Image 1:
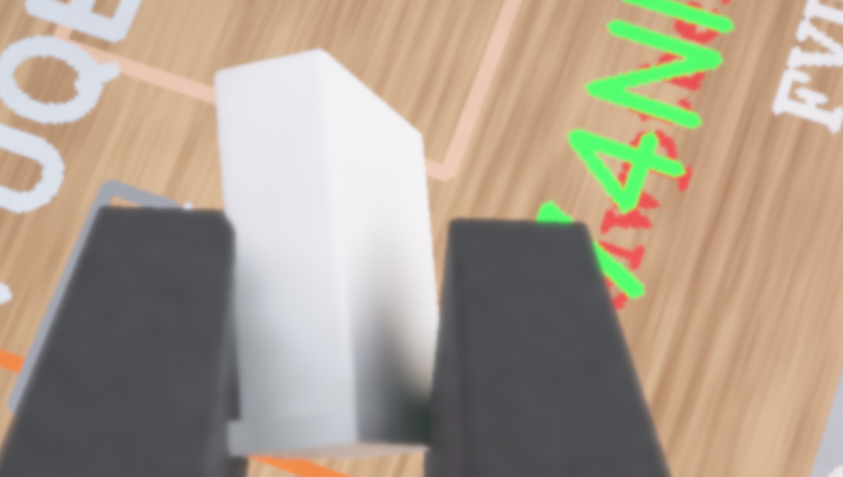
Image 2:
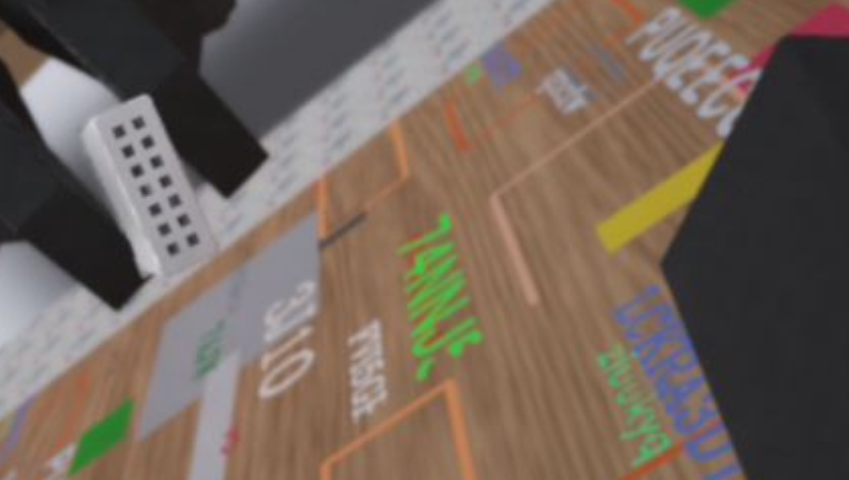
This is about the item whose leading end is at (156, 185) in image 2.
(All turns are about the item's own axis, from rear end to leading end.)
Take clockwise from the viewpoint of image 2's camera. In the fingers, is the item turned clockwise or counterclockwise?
Clockwise

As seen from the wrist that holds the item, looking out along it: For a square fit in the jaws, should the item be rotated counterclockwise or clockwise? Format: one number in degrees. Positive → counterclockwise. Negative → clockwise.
-21
